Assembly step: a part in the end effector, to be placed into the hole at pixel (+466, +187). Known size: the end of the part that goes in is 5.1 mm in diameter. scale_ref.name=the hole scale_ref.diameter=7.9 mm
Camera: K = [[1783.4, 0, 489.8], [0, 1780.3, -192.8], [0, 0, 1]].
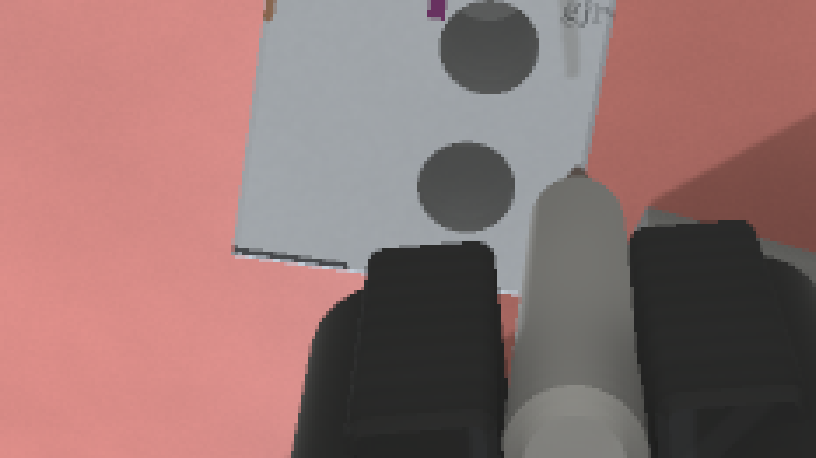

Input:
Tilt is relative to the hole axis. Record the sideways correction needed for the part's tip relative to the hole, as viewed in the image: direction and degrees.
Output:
Left, 2°
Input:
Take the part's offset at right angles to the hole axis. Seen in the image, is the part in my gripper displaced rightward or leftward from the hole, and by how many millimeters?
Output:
Rightward, 9.0 mm
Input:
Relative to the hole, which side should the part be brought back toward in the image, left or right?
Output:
Left
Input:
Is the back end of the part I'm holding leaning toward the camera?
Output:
Yes.
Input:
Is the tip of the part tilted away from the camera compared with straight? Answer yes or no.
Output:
yes
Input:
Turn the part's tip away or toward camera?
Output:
toward
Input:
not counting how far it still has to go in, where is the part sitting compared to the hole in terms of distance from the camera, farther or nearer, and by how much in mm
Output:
nearer, 2.0 mm
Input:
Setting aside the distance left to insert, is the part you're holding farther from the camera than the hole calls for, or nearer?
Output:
Nearer
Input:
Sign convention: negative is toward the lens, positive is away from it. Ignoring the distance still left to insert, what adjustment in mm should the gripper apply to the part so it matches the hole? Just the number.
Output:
2.0
